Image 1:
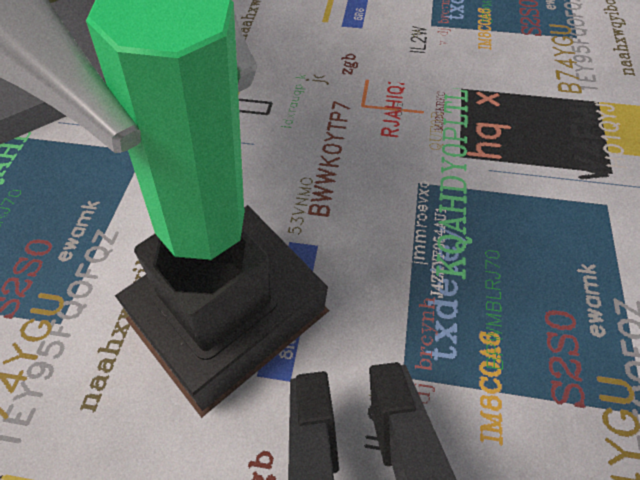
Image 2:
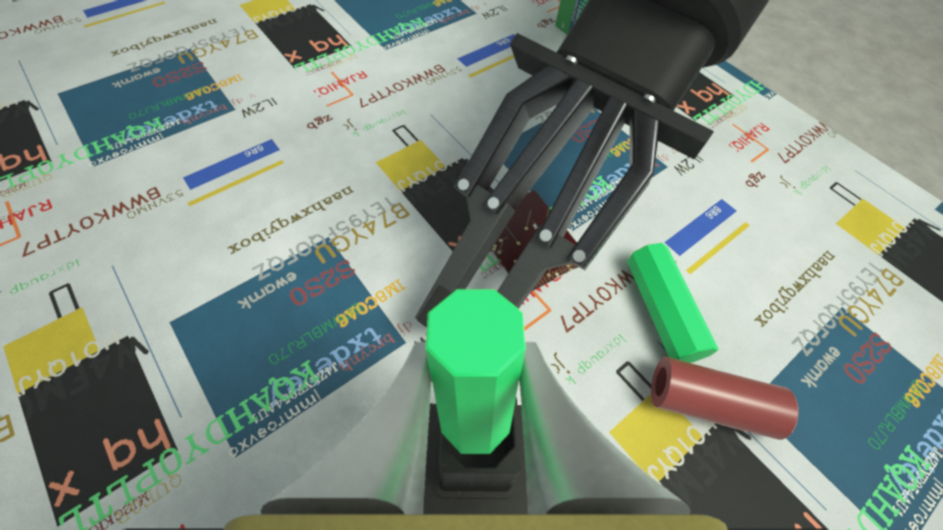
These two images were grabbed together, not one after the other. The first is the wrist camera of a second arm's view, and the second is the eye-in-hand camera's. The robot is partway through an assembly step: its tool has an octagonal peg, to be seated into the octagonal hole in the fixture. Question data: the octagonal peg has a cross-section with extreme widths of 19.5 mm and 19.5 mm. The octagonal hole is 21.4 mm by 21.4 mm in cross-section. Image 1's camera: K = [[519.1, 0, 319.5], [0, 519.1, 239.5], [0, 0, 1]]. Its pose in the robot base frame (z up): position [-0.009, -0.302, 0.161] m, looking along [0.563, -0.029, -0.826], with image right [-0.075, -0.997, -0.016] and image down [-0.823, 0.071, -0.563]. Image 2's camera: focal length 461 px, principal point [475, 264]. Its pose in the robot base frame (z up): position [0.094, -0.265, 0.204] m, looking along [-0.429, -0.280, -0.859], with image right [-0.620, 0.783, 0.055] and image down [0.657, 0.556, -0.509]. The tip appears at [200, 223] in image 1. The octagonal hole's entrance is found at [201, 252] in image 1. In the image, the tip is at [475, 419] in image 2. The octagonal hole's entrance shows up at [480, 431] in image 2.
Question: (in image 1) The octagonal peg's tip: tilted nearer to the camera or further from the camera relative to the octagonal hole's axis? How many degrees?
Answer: nearer, 1°

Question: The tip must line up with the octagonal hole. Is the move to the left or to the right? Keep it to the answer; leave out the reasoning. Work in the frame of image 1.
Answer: left

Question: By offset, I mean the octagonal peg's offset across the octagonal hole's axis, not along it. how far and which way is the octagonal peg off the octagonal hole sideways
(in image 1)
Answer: 1.9 mm right

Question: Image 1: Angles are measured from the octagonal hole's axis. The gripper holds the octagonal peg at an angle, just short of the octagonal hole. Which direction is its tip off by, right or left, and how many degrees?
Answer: Left, 3 degrees

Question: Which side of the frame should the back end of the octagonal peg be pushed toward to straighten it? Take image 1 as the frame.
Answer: Left

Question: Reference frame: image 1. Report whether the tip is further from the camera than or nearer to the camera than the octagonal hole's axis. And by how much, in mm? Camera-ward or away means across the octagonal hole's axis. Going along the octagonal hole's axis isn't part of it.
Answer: further, 1.0 mm
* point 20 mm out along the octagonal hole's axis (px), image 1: [188, 209]
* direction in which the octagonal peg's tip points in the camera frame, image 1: [-0.09, 0.53, 0.84]
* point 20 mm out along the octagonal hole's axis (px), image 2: [484, 409]
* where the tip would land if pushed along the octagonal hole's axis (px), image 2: [473, 431]
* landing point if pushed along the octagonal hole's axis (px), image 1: [207, 247]
